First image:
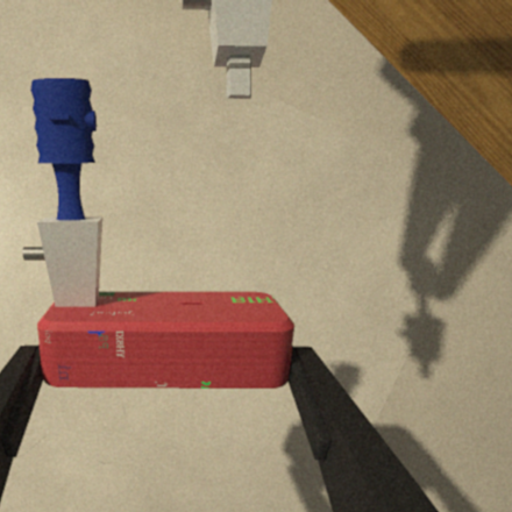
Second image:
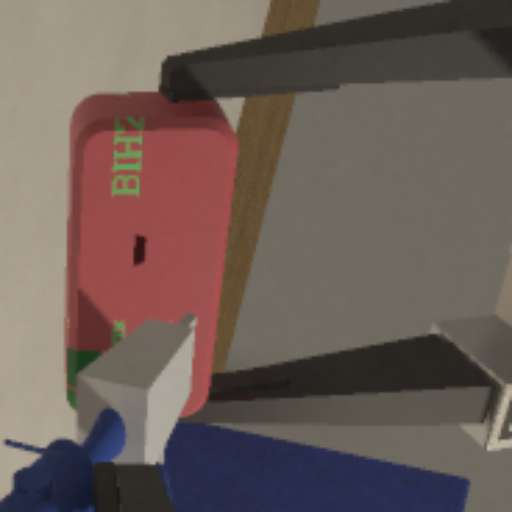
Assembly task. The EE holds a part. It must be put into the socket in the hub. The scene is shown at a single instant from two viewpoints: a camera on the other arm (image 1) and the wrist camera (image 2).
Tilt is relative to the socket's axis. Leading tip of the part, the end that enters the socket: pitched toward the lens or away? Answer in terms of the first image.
Toward the lens

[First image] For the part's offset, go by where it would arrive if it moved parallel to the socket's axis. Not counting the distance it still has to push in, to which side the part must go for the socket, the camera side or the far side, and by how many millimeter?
To the far side, 1 mm.

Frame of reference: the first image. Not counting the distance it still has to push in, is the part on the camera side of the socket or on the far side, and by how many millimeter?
On the camera side, 1 mm.

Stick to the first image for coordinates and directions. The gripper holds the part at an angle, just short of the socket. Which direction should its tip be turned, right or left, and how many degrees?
Left, 2 degrees

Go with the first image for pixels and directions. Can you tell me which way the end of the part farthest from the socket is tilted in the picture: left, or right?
Left

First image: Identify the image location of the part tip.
(239, 96)

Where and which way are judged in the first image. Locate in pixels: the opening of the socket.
(191, 303)

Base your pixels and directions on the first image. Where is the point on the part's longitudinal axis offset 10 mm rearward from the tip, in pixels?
(239, 51)

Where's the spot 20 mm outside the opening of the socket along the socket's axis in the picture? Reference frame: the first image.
(194, 222)

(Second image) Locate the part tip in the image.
(190, 329)

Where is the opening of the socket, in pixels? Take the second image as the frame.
(139, 250)

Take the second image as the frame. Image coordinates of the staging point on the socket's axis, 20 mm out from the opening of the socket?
(151, 300)

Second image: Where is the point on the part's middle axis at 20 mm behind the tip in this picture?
(139, 396)

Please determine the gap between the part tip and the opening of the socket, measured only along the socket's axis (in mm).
46

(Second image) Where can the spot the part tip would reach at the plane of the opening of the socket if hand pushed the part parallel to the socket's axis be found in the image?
(155, 204)

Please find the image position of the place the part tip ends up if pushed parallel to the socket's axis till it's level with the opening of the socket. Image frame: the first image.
(227, 305)
